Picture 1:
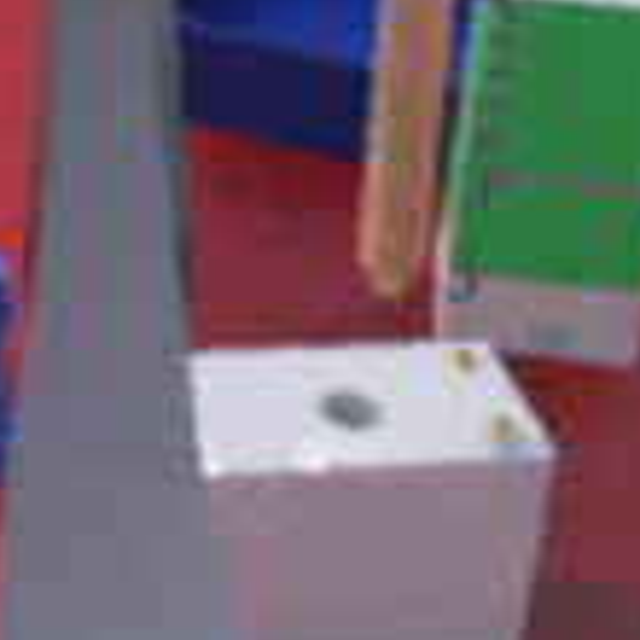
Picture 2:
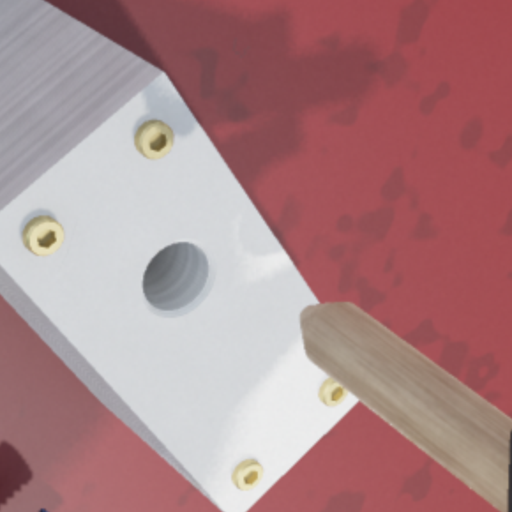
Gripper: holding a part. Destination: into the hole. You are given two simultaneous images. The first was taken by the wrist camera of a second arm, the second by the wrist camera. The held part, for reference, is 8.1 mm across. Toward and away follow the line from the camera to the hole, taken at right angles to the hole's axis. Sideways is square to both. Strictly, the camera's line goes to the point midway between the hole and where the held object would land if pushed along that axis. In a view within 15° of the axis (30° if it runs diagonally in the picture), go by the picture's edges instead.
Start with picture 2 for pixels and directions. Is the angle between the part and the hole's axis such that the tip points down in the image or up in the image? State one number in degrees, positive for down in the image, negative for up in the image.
-1
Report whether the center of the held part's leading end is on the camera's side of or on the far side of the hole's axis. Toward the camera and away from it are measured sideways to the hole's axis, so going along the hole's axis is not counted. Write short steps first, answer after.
Picture 2: tip at [308, 314], hole at [178, 278]
Picture 1: tip at [389, 292], hole at [353, 407]
Let g be the gap along the axis, d the offset away from picture 2's camera, and s the offset downward in picture 2
s ≈ -5.5 mm
In picture 2 it looks 13.8 mm out along the axis: 0.64 g + 0.77 d + 0.02 s = 13.8
In picture 1 it looks 14.7 mm out along the axis: 0.84 g - 0.3 d + 0.44 s = 14.7
Solving: g = 20.7 mm, d = 0.9 mm
Final answer: far side
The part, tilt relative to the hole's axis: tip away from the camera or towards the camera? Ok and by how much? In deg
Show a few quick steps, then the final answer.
If it were straight, the part would be seen about 44° from end-on
It's seen about 46° from end-on
Its rear end leans 46 - 44 = 2° away from the camera, so its tip points towards the camera
Final answer: towards, 2°
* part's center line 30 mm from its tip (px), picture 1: [410, 70]
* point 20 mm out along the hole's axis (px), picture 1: [372, 274]
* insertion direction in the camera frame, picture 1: [-0.06, 0.87, 0.48]
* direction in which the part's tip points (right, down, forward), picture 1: [-0.02, 0.88, 0.47]
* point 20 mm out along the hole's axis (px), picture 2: [271, 347]
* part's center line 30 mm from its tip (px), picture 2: [478, 444]
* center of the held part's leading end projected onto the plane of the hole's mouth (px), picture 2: [211, 246]
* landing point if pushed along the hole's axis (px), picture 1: [368, 431]
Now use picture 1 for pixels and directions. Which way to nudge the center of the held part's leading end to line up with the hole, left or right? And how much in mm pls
left, 2.3 mm
